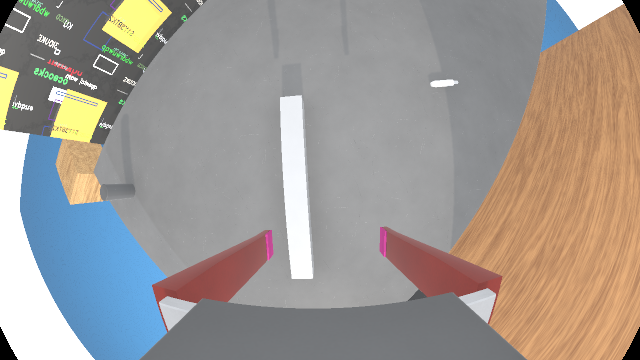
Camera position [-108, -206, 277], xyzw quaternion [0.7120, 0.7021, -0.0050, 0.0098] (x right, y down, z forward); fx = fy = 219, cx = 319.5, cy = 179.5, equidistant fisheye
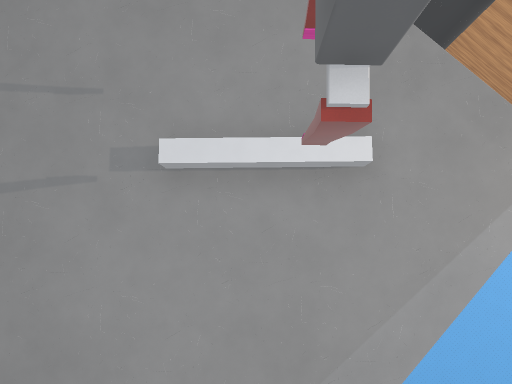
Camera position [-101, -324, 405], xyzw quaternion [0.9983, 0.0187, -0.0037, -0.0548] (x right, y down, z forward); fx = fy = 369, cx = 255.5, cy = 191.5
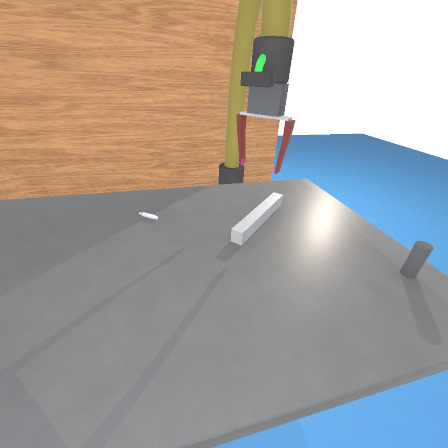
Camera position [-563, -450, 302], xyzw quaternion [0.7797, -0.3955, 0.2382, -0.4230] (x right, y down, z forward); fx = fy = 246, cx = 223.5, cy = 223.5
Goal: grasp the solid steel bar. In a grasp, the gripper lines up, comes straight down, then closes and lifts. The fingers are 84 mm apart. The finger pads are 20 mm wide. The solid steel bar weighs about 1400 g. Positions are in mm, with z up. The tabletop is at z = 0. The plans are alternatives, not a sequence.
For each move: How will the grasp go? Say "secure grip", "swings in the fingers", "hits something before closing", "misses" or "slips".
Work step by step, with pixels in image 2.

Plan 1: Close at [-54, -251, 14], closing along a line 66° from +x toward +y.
Open fingertips: [287, 200] and [320, 131]
Their height above the table: 14 mm
Way in: clear.
The fingers overlap it by 17 mm from their tips.
Width at the pads: 35 mm
Once gripped, the pads press on it about 20° from head-on.
Weight: about 1400 g
Center of mass: [265, 152], 48 mm horizontally from the middle of where it's gripped
That's more twist than the pads can resist.
Answer: swings in the fingers

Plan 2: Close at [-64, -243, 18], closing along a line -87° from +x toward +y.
Open fingertips: [294, 118] and [296, 196]
Their height above the table: 18 mm
Way in: clear.
The fingers overlap it by 13 mm from their tips.
Width at the pads: 26 mm
Once gripped, the pads press on it head-on.
Weight: about 1400 g
Center of mass: [265, 152], 32 mm horizontally from the middle of where it's gripped
That's more twist than the pads can resist.
Answer: swings in the fingers

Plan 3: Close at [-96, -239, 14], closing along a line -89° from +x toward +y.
Open fingertips: [264, 191] and [265, 115]
Their height above the table: 14 mm
Way in: clear.
The fingers overlap it by 16 mm from their tips.
Width at the pads: 26 mm
Once gripped, the pads press on it head-on.
Weight: about 1400 g
Center of mass: [265, 152], 1 mm horizontally from the middle of where it's gripped
The pads can hold that.
Answer: secure grip

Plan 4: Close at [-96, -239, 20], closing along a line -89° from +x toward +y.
Open fingertips: [265, 191] and [266, 114]
Their height above the table: 20 mm
Way in: clear.
The fingers overlap it by 11 mm from their tips.
Width at the pads: 26 mm
Once gripped, the pads press on it head-on.
Weight: about 1400 g
Center of mass: [265, 152], 1 mm horizontally from the middle of where it's gripped
The pads can hold that.
Answer: secure grip

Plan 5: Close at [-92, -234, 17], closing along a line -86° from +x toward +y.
Open fingertips: [267, 109] and [270, 186]
Their height above the table: 17 mm
Way in: clear.
The fingers overlap it by 14 mm from their tips.
Width at the pads: 26 mm
Once gripped, the pads press on it head-on.
Weight: about 1400 g
Center of mass: [265, 152], 4 mm horizontally from the middle of where it's gripped
The pads can hold that.
Answer: secure grip
